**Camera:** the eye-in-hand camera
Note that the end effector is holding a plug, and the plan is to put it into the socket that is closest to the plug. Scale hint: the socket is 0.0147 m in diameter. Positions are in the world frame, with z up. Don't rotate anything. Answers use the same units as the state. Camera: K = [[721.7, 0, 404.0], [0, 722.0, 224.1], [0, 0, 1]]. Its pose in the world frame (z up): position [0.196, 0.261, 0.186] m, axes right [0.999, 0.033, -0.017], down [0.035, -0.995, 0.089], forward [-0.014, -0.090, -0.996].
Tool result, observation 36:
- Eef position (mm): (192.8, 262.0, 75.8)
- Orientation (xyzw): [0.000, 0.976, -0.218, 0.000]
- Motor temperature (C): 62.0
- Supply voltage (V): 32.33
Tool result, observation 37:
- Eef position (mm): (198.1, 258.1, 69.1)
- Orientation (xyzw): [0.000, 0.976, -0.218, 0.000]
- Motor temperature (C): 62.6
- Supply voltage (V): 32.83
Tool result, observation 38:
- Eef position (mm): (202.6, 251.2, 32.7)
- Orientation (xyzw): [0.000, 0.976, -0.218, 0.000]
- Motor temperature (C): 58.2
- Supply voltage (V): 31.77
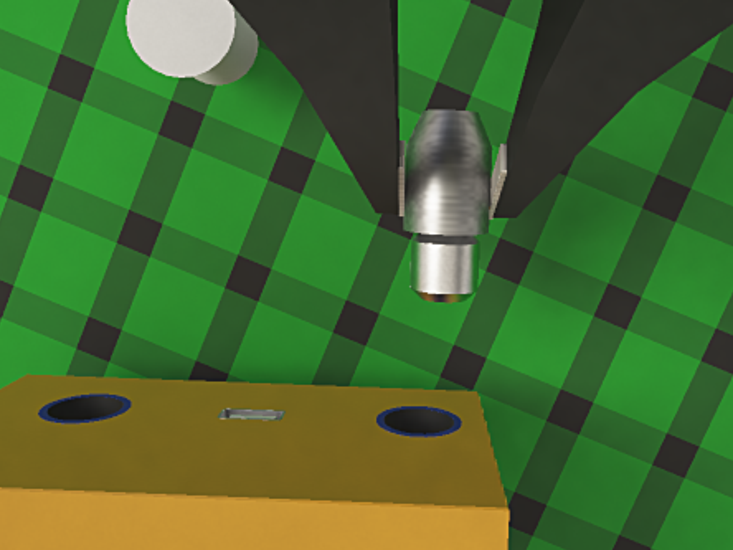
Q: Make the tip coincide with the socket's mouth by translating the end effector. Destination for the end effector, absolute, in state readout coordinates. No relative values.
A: (198.4, 225.6, 34.7)
